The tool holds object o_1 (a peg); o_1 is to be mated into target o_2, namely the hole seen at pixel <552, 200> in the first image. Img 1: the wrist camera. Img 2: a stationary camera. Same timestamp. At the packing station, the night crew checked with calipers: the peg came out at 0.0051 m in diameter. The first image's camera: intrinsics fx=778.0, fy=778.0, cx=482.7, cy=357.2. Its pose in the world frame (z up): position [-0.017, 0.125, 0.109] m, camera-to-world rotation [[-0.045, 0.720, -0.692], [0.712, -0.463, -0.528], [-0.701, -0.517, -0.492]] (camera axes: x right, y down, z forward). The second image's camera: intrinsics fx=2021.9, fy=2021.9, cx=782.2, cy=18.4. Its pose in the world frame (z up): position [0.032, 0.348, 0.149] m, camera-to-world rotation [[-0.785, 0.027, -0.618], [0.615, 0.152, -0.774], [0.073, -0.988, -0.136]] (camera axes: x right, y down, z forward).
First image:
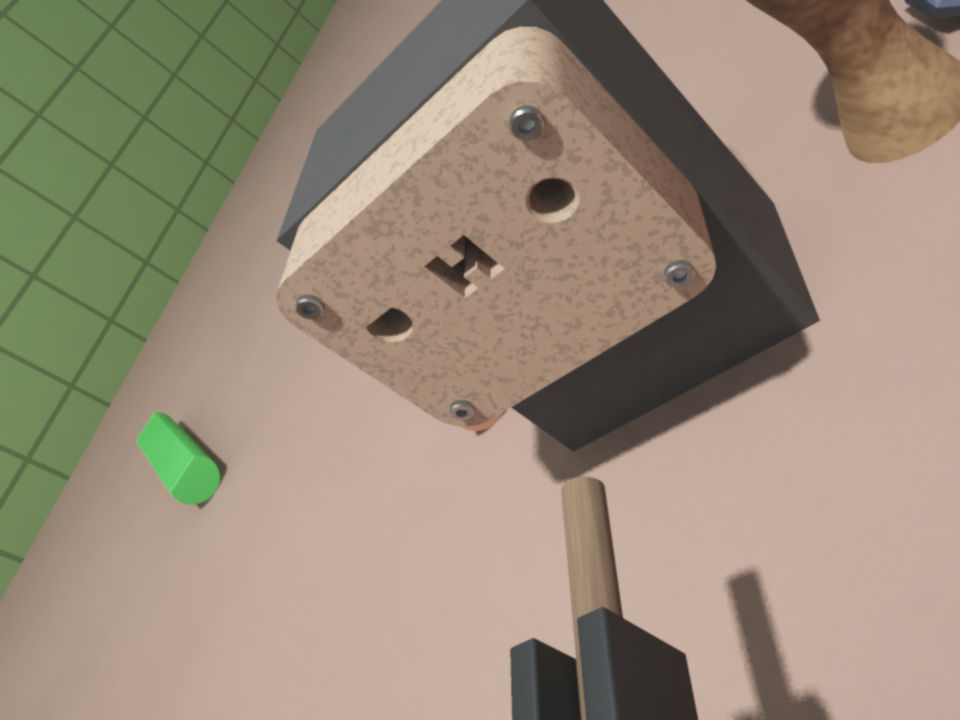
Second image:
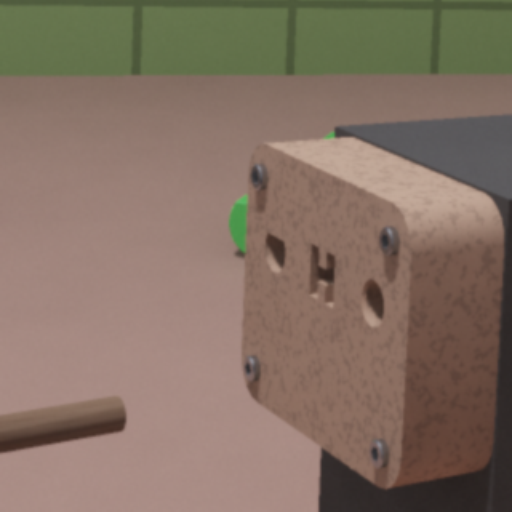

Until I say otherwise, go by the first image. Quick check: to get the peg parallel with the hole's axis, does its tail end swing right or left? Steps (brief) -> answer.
Tip at (583, 490)
10 mm back along its center line: (591, 566)
If it were straight, that would be at (588, 568)
The difference has a component of 3.7 px right
At about 9.45 px/mm, that's 3.7 / 9.45 = 0.4 mm
Its tail end leans asin(0.4 / 10) = 2° that way, so its tip points left
Answer: Left
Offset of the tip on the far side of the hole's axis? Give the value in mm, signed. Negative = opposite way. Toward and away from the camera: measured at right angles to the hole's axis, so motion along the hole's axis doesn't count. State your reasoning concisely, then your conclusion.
The first image: tip at (583, 490), hole at (552, 200)
The second image: tip at (118, 413), hole at (372, 303)
Let g be the gap along the axis, d the offset away from the first image's camera, and s the offset to the right in the first image
s ≈ 1.7 mm
In the first image it looks 33.0 mm out along the axis: 0.56 g + 0.83 d - 0.01 s = 33.0
In the second image it looks 36.4 mm out along the axis: 0.89 g + 0.38 d - 0.25 s = 36.4
Solving: g = 34.3 mm, d = 16.7 mm
Answer: 16.7
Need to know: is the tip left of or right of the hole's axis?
Right
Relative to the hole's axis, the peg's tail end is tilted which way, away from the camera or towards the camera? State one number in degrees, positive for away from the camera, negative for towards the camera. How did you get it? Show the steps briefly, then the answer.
If it were straight, the peg would be seen about 55° from end-on
It's seen about 54° from end-on
Its tail end leans 55 - 54 = 1° towards the camera, so its tip points away from the camera
Answer: -1
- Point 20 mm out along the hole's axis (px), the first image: (557, 301)
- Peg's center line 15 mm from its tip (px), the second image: (12, 432)
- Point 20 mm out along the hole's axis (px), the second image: (244, 320)
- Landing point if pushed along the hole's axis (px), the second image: (341, 379)
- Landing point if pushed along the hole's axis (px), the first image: (570, 295)
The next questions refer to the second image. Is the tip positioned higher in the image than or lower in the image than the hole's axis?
Lower
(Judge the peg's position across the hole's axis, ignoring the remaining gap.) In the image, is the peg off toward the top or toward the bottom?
Bottom
